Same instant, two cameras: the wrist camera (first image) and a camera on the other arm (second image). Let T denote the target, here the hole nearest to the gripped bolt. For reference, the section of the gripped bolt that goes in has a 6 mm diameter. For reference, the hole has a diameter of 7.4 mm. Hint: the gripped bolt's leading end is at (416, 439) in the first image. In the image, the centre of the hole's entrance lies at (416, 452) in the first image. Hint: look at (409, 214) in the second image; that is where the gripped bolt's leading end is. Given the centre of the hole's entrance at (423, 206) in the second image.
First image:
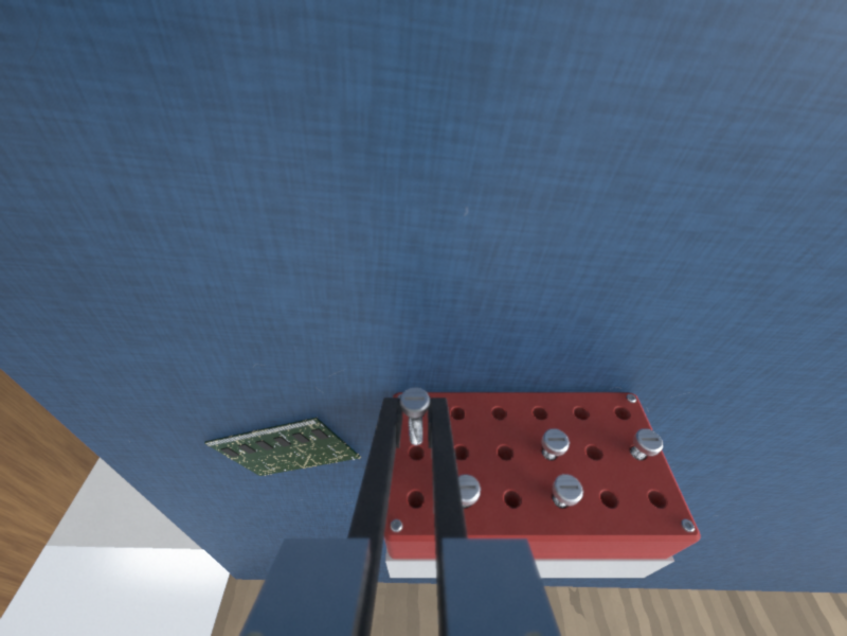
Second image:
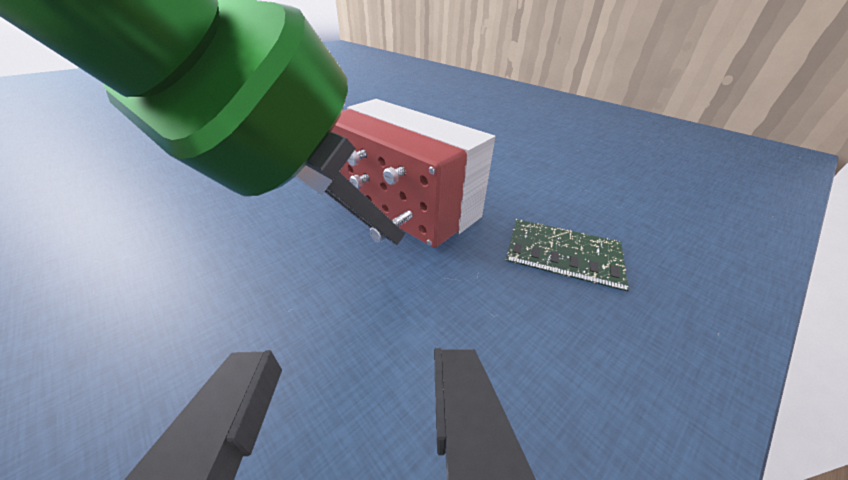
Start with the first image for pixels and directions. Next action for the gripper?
It's lined up and straight, so push it straight in.
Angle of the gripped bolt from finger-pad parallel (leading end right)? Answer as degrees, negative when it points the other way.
0.1
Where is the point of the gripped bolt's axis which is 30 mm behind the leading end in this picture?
(414, 403)
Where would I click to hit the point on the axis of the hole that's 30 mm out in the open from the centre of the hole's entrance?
(415, 420)
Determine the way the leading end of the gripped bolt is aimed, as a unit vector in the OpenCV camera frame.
[0.00, 0.70, 0.71]
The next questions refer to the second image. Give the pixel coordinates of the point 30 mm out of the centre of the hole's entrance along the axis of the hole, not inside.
(393, 224)
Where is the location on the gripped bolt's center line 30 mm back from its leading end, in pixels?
(378, 233)
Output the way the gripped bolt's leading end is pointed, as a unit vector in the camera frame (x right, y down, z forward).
[0.67, -0.48, 0.57]
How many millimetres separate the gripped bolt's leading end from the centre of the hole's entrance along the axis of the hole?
14.0 mm
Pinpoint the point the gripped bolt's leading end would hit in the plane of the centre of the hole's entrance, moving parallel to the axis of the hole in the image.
(422, 206)
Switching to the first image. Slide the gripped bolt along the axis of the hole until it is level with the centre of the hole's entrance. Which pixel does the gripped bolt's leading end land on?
(416, 452)
